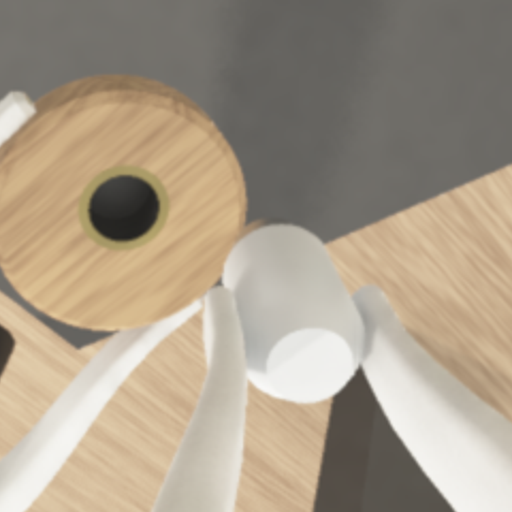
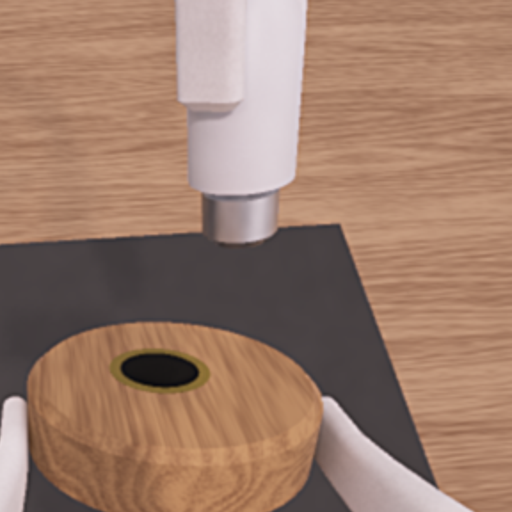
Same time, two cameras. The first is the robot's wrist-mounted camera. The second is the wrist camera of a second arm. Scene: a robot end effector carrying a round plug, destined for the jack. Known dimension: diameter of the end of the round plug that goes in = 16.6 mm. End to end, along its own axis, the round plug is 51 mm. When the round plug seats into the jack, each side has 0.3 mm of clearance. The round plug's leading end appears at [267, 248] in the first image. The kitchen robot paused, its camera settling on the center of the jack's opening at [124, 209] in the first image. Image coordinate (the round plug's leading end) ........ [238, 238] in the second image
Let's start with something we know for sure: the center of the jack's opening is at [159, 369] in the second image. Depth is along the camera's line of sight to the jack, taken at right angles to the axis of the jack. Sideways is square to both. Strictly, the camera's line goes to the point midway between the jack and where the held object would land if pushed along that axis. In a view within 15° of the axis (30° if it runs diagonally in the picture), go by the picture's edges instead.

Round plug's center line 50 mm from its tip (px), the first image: [308, 364]
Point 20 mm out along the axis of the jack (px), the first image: [136, 245]
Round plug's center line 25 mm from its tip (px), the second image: [241, 124]
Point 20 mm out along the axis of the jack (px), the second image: [167, 281]
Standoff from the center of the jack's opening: 22.6 mm
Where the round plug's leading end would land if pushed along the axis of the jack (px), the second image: [225, 330]
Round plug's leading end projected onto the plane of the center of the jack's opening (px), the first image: [241, 208]

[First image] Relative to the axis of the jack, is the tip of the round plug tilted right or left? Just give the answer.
Right

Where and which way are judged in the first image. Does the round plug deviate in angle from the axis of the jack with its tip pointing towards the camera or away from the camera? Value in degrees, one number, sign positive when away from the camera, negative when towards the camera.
7

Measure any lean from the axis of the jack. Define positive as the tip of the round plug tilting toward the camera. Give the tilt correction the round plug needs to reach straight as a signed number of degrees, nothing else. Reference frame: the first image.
7

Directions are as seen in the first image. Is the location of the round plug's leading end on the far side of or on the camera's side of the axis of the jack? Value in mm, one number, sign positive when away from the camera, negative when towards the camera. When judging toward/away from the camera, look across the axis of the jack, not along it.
14.0

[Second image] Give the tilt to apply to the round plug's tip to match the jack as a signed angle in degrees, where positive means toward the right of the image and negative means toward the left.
-6°
